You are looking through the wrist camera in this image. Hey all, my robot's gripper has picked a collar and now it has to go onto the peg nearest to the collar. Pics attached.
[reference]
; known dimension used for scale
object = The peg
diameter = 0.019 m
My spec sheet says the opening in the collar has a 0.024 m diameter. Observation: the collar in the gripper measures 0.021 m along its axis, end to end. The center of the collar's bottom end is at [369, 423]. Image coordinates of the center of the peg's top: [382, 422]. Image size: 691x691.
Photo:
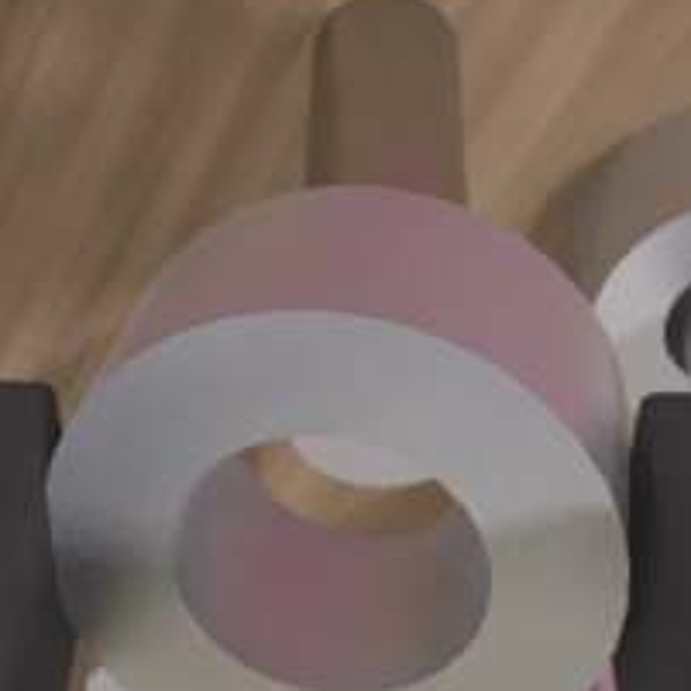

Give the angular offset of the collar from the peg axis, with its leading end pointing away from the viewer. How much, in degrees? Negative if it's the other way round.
13
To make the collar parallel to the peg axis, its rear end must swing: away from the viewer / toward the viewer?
Away
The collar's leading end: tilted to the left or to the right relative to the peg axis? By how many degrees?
Right, 8 degrees
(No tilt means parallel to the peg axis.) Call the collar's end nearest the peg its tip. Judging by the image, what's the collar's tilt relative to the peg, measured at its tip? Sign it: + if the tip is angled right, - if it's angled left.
8°
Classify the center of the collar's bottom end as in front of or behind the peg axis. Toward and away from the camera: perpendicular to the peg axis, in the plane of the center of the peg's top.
In front
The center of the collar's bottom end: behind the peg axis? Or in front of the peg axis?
In front
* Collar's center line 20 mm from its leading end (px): [330, 567]
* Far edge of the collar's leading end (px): [360, 620]
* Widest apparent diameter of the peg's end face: 191 px
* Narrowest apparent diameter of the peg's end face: 133 px
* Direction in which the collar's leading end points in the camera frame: [0.15, -0.56, 0.82]
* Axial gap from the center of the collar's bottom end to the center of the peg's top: 15.3 mm
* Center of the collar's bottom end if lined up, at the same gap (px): [381, 541]
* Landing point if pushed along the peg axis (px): [371, 303]
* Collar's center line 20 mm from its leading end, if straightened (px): [366, 613]
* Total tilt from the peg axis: 15 degrees
